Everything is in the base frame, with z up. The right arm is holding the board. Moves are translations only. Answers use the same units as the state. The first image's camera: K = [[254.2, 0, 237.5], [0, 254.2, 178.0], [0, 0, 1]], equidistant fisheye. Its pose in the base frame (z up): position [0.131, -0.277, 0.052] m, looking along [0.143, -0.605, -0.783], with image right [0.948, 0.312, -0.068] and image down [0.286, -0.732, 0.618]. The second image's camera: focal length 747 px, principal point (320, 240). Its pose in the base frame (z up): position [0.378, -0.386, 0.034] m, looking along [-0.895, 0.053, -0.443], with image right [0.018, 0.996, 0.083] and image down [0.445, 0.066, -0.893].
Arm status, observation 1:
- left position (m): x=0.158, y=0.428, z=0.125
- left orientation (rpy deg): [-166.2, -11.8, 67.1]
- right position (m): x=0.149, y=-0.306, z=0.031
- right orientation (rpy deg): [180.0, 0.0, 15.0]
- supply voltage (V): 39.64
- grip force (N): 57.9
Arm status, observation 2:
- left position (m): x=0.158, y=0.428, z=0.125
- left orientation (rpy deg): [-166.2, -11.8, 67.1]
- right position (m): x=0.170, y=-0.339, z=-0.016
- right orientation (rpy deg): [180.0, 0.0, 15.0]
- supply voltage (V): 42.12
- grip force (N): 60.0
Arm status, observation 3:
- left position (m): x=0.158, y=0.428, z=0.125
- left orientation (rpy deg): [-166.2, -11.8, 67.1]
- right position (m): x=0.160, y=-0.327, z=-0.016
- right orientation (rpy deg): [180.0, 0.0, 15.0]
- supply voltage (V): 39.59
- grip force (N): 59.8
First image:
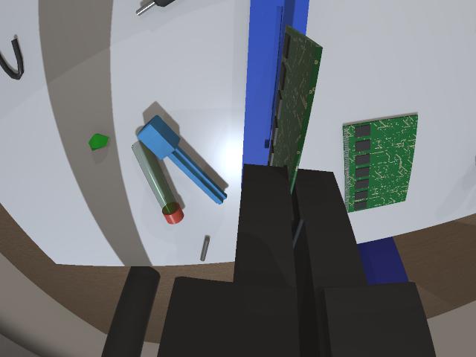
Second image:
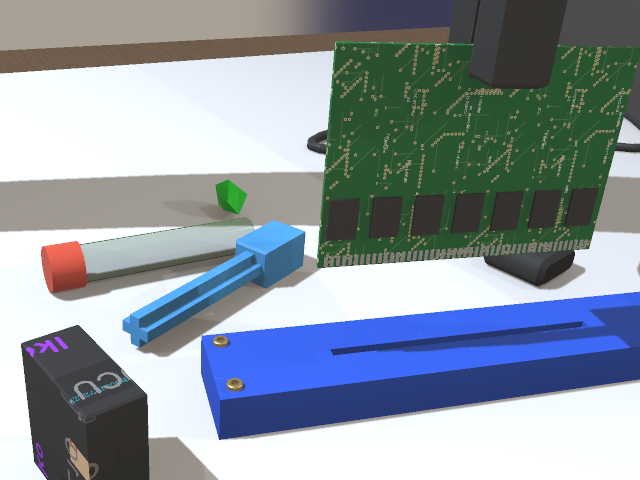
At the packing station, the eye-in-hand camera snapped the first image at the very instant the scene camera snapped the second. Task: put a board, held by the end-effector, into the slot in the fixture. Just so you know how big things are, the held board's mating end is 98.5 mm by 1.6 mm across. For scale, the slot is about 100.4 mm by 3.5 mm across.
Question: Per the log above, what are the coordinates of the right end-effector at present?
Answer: x=0.160, y=-0.327, z=-0.016
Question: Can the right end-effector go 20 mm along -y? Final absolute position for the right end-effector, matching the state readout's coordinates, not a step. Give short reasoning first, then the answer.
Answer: Now at x=0.160, y=-0.327, z=-0.016
Move by x=0.000, y=-0.020, z=0.000
x: 0.160 + 0.000 = 0.160
y: -0.327 - 0.020 = -0.347
z: -0.016 + 0.000 = -0.016
Answer: x=0.160, y=-0.347, z=-0.016
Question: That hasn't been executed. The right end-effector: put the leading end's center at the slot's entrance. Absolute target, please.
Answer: x=0.157, y=-0.319, z=-0.049
